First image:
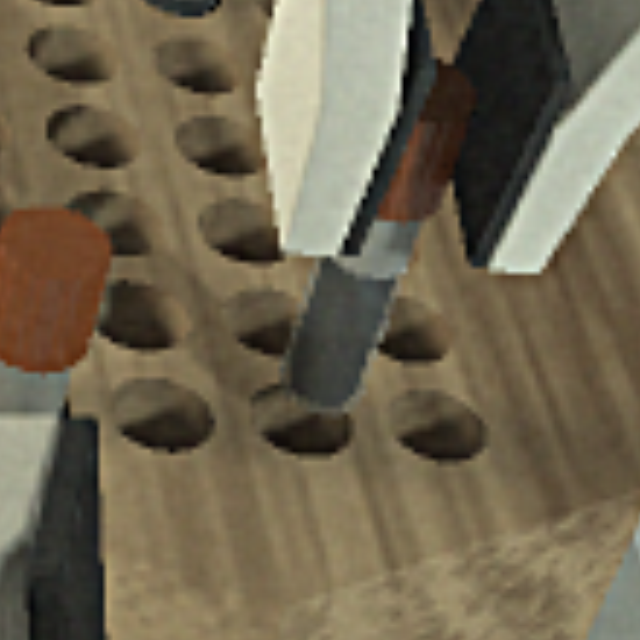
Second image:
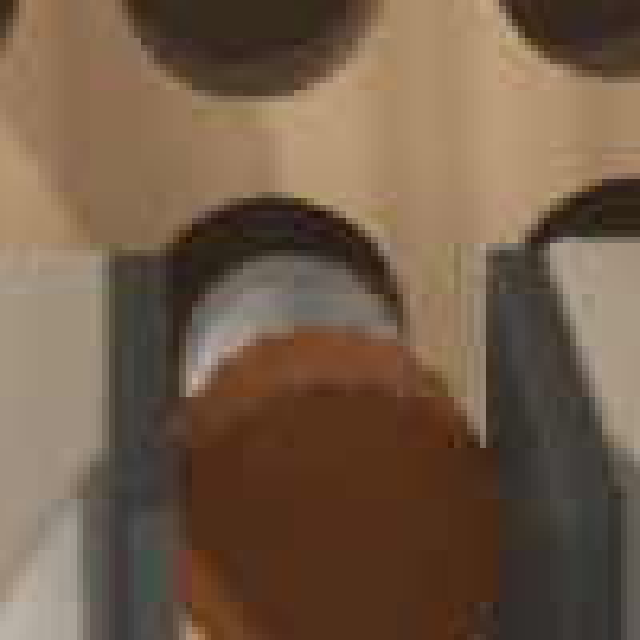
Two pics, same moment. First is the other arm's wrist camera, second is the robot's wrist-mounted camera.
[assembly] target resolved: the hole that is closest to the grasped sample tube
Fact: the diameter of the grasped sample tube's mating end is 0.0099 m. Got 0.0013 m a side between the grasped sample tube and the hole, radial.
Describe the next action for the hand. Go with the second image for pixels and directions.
It's lined up and straight, so guide it straight in.
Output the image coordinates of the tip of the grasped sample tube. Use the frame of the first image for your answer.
[318, 389]
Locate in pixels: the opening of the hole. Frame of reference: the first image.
[300, 419]
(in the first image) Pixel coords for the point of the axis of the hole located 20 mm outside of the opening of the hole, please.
[344, 291]
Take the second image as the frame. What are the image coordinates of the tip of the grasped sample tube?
[290, 360]
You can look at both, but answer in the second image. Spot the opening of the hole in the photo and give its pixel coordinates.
[271, 330]
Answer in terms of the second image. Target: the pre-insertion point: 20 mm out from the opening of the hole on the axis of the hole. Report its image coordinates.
[289, 400]
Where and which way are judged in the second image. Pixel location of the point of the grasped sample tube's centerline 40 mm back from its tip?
[335, 528]
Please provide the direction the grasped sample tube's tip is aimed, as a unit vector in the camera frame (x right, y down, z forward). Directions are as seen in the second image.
[-0.02, -0.17, 0.98]
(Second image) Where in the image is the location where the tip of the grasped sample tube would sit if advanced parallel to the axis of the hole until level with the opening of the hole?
[285, 342]
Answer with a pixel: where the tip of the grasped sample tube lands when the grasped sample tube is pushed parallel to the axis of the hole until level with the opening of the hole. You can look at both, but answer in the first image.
[306, 423]
